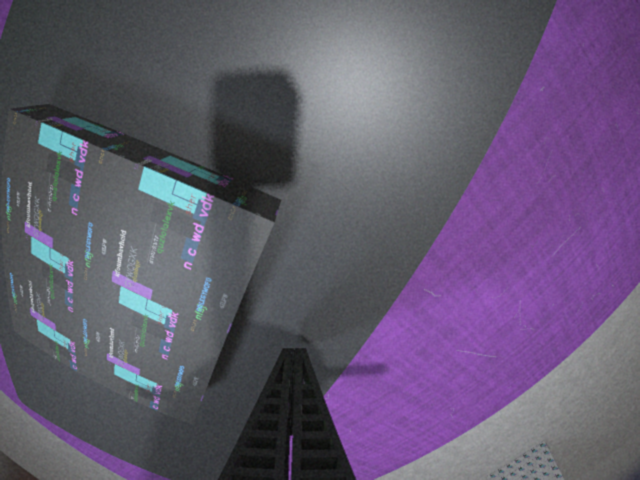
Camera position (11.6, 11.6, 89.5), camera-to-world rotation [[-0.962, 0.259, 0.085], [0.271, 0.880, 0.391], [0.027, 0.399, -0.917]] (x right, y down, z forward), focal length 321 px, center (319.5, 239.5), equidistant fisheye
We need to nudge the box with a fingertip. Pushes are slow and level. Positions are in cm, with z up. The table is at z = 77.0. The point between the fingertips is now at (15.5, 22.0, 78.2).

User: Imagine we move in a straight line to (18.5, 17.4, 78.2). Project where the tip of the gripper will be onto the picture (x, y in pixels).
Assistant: (196, 294)

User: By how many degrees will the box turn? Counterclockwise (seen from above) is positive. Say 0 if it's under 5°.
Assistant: 10

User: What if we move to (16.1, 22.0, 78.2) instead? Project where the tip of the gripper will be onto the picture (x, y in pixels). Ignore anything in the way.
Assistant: (282, 360)
